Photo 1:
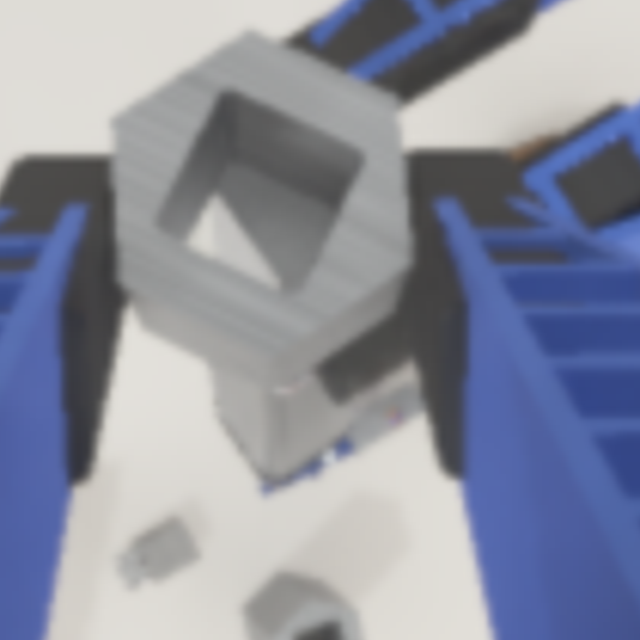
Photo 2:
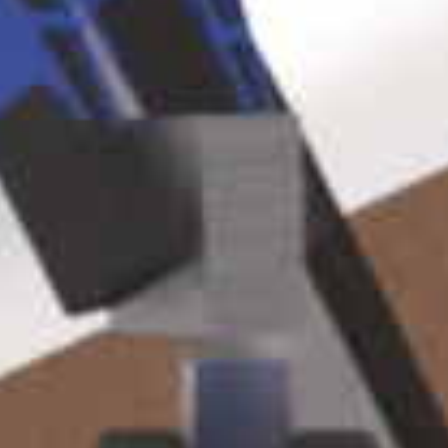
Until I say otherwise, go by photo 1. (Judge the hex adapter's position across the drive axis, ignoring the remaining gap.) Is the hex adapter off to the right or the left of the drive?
It's off to the left.
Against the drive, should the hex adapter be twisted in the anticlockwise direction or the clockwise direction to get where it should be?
clockwise
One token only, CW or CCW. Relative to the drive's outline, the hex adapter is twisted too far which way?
CCW
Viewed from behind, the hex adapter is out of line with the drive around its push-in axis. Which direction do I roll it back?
Clockwise
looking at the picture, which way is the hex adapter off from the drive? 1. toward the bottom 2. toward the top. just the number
1
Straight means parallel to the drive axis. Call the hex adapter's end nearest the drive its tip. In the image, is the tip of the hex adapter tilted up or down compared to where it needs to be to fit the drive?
up
